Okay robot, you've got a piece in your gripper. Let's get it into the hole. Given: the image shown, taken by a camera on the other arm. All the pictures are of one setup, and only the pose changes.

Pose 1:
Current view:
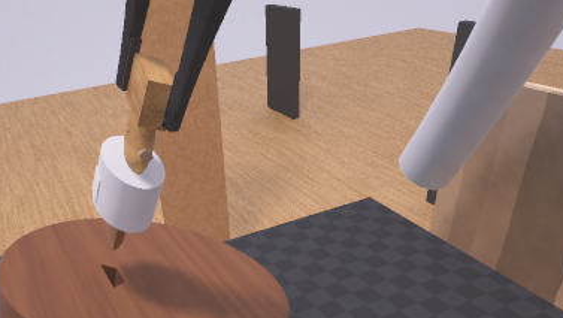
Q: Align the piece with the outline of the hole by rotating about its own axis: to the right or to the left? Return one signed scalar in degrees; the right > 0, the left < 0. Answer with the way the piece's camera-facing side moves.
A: 6
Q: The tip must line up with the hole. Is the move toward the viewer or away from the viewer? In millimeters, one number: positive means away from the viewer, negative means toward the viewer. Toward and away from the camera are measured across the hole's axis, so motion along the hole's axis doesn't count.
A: -7.3
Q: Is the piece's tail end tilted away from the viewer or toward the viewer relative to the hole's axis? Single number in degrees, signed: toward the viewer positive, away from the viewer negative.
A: 12
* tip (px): (113,243)
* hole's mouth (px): (113,275)
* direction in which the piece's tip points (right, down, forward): [-0.33, 0.74, 0.59]

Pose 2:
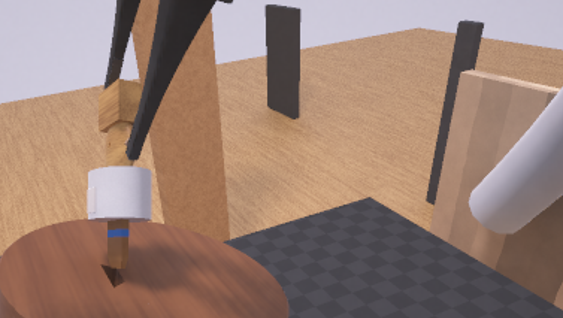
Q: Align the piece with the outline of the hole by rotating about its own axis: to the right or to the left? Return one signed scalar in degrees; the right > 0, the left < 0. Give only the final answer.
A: -2
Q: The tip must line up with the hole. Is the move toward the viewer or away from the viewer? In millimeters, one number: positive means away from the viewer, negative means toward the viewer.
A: -0.7
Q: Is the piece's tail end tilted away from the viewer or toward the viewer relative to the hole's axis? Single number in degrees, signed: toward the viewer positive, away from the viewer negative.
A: -25
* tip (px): (119,268)
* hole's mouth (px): (113,275)
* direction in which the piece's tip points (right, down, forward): [-0.01, 1.00, 0.04]

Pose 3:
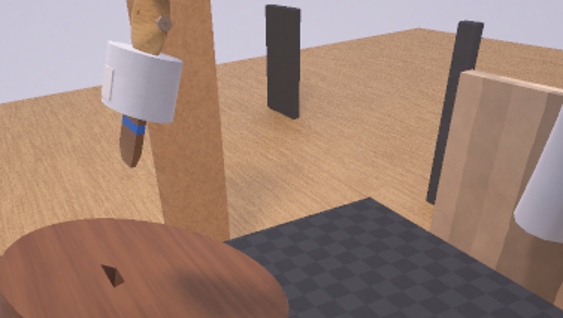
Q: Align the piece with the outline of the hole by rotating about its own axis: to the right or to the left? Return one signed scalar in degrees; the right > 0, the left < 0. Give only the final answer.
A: 0
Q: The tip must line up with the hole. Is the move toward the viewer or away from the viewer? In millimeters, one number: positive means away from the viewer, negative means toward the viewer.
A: 0.0
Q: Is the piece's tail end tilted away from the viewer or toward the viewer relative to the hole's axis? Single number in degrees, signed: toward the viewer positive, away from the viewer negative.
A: 0
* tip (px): (129,163)
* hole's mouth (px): (113,275)
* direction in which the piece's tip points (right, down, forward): [-0.22, 0.87, 0.43]

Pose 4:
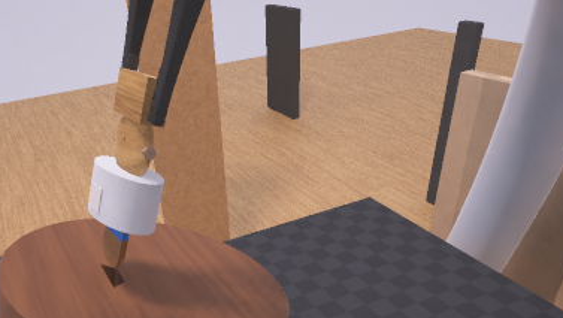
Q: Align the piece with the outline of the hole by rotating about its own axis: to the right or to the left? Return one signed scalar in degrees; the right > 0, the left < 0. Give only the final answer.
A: -5
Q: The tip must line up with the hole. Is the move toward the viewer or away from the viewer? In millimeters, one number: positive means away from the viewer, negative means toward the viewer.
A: 1.5
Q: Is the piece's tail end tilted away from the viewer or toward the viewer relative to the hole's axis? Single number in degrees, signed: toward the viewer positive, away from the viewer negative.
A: -4
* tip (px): (112,263)
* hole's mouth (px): (113,275)
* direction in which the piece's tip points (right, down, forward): [-0.24, 0.90, 0.36]

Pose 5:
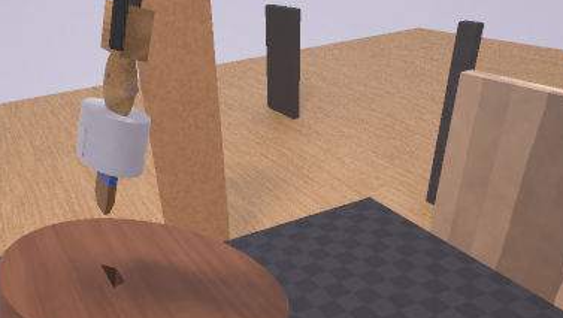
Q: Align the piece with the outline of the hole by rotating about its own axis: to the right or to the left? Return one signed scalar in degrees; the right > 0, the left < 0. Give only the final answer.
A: 0
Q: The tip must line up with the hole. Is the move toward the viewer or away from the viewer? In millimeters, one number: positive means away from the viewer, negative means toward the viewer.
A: -5.4
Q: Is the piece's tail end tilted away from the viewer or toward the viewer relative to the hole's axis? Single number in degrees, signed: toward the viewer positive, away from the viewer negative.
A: 0
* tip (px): (104,210)
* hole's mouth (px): (113,275)
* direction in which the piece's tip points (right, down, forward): [-0.22, 0.87, 0.43]
